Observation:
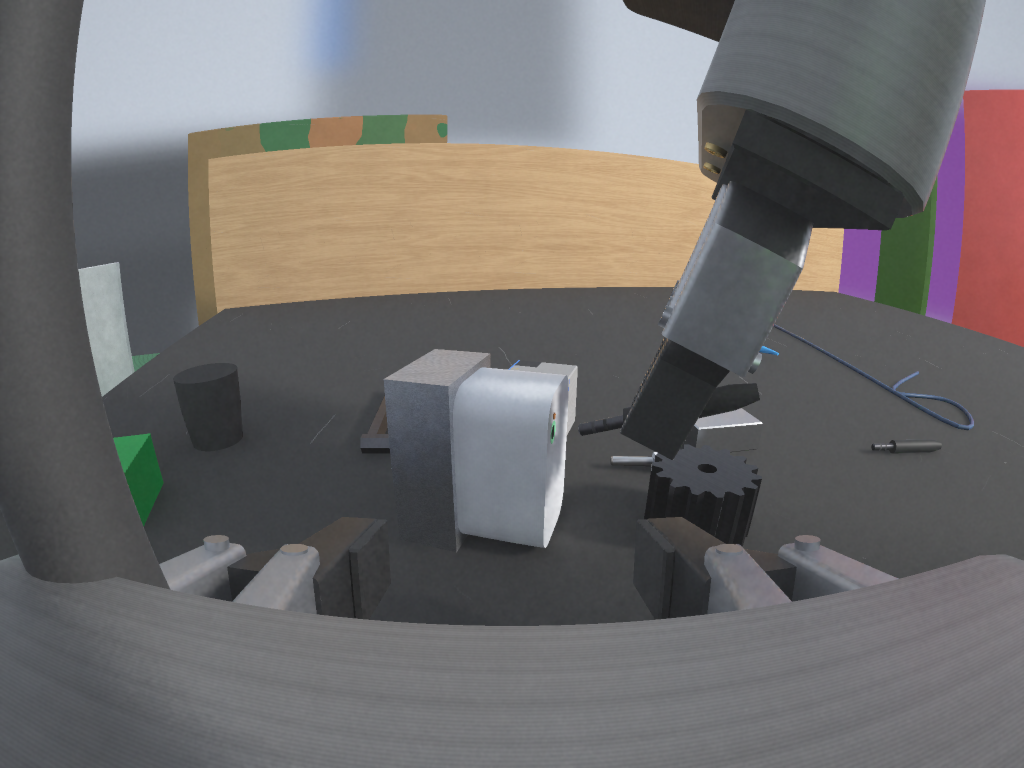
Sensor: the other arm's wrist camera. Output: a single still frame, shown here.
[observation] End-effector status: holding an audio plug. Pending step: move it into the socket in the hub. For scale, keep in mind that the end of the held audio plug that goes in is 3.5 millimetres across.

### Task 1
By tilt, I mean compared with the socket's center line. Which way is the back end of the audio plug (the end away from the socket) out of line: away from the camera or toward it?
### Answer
Toward it
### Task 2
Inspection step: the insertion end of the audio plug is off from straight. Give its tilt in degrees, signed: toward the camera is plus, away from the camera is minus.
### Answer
-12.5°
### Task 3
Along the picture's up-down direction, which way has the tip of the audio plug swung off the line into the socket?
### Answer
Downward
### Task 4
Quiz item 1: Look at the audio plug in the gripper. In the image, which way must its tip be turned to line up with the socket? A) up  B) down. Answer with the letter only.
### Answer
A
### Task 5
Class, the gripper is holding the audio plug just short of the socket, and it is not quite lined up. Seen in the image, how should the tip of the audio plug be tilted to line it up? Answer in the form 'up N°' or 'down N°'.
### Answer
up 16.7°
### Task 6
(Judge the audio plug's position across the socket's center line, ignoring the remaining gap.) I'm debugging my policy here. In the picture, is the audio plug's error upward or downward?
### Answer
Upward
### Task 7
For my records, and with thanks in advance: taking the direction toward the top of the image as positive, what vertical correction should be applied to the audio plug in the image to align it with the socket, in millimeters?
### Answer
-1.4 mm
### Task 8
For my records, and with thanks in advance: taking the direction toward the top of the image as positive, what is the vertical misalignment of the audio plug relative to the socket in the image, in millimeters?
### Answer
+1.4 mm
